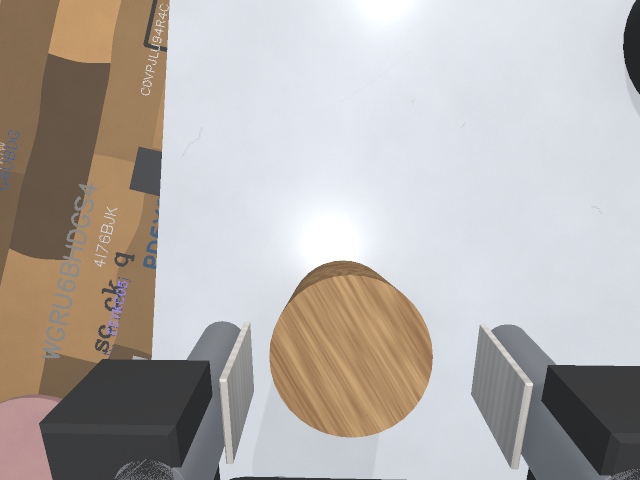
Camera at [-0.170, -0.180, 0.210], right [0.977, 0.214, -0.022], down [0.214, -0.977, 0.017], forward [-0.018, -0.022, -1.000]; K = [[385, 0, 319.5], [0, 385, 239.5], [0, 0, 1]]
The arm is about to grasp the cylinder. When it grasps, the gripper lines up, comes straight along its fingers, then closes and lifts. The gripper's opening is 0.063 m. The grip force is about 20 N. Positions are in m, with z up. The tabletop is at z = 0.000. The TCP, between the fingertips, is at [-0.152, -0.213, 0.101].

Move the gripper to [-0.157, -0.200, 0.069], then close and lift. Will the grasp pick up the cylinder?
Yes

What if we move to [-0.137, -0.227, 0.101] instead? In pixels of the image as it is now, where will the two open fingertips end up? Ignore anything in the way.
[292, 418] and [515, 421]

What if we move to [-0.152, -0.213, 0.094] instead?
[257, 349] and [465, 351]

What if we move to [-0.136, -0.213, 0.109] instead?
[306, 379] and [546, 382]

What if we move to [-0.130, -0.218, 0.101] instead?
[326, 394] and [549, 397]

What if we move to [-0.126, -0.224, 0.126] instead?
[336, 471] and [625, 476]

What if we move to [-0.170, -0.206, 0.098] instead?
[202, 317] and [416, 319]
